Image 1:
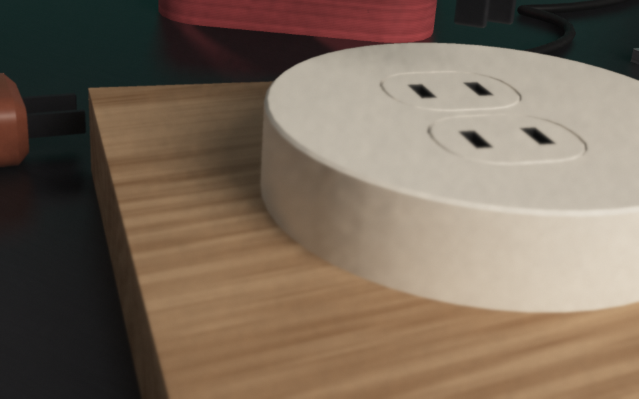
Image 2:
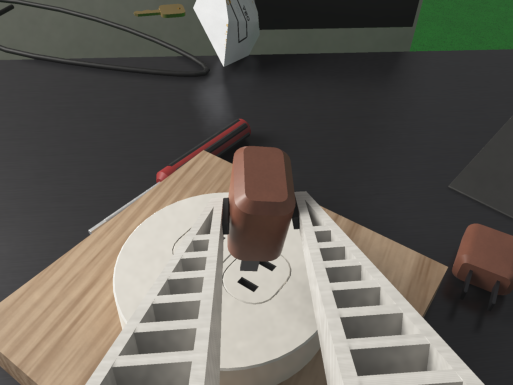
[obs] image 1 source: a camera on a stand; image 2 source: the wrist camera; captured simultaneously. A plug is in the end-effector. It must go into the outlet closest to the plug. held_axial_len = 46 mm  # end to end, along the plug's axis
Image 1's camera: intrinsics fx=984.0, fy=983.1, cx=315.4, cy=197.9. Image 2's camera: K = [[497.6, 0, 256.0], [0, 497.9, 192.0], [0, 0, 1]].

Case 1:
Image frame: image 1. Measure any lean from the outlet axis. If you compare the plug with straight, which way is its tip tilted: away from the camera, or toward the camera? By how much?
Toward the camera, 9 degrees

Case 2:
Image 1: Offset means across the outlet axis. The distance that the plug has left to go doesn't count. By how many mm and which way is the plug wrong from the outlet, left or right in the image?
5 mm right

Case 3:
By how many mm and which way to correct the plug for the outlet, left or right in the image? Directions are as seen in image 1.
5 mm left

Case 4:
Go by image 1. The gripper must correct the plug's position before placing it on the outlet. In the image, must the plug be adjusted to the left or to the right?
To the left
